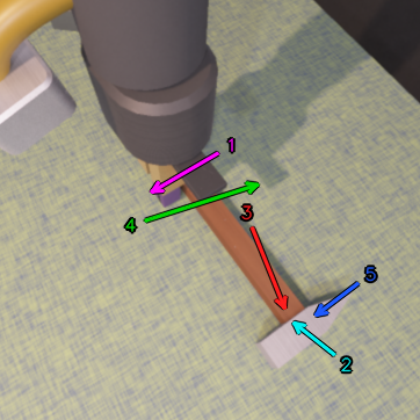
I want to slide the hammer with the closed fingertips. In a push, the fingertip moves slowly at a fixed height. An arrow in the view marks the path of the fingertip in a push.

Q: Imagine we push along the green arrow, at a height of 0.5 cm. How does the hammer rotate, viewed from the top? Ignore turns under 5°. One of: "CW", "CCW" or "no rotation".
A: CW
